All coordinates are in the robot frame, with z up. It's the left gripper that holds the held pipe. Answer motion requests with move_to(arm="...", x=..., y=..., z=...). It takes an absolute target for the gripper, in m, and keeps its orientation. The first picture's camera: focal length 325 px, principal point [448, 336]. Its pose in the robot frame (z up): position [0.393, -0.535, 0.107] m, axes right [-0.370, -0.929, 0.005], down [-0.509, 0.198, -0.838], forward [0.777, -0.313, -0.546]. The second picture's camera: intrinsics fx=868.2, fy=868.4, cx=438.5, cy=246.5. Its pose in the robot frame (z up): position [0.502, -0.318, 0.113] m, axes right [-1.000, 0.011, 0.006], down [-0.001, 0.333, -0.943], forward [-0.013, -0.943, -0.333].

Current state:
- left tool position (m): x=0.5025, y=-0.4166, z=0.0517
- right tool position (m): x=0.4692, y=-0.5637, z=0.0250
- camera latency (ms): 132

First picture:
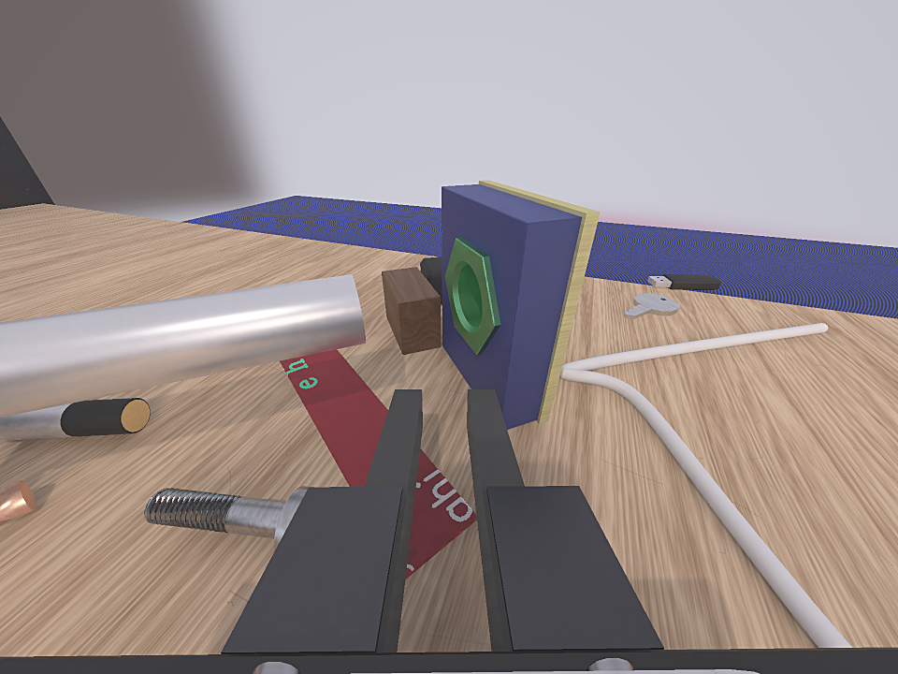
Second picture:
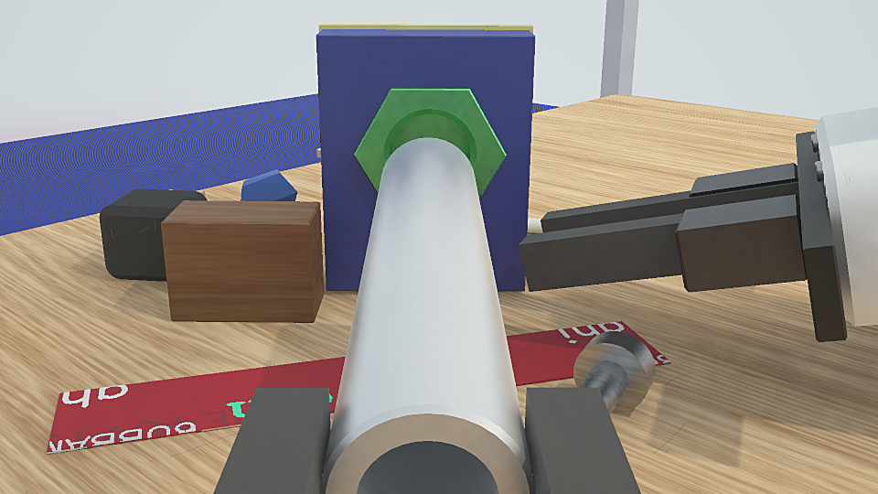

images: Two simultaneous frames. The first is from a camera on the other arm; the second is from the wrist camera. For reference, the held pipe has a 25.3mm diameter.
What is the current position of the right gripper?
x=0.4692, y=-0.5637, z=0.0250
